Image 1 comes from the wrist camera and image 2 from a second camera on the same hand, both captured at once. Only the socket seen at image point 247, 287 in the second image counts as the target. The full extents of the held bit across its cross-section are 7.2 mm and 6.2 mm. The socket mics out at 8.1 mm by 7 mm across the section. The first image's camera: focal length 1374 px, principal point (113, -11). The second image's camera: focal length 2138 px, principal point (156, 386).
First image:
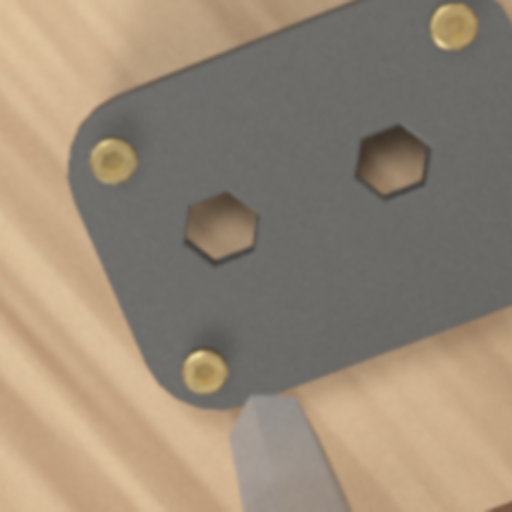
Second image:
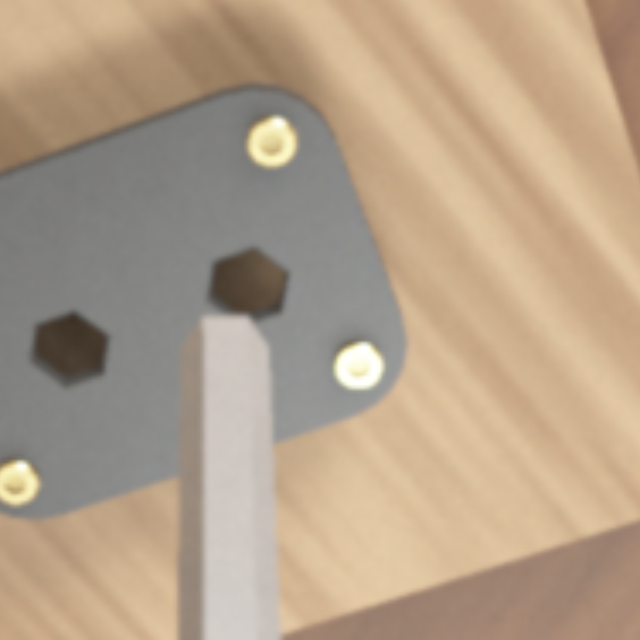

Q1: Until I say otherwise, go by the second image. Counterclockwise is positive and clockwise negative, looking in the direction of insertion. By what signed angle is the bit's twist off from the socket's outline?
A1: -22°

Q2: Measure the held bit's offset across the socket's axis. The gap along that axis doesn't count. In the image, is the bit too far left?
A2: Yes

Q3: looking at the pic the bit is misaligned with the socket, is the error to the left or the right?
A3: to the left

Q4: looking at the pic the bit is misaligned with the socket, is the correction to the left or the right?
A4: to the right

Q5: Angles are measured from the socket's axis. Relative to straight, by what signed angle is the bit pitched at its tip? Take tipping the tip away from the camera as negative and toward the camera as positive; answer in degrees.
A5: +14°

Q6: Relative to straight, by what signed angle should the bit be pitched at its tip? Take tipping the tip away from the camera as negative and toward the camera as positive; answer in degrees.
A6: -14°

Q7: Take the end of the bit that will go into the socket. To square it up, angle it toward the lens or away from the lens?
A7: Away from the lens

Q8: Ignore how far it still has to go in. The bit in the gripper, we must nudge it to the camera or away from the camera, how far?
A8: Away from the camera, 6.9 mm.

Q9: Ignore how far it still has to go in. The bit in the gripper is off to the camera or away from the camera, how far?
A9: To the camera, 6.9 mm.

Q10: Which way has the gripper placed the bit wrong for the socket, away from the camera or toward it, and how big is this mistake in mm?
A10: Toward the camera, 6.9 mm.
